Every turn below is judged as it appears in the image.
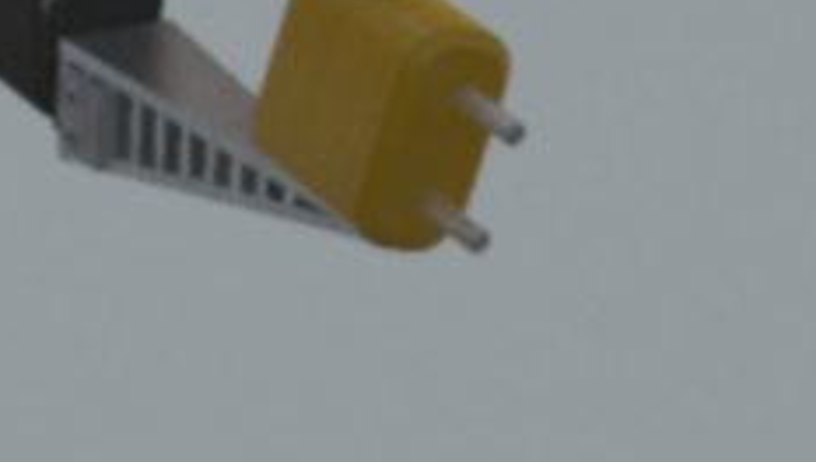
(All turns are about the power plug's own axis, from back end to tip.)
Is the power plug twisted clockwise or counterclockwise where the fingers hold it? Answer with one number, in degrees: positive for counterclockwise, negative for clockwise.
-16
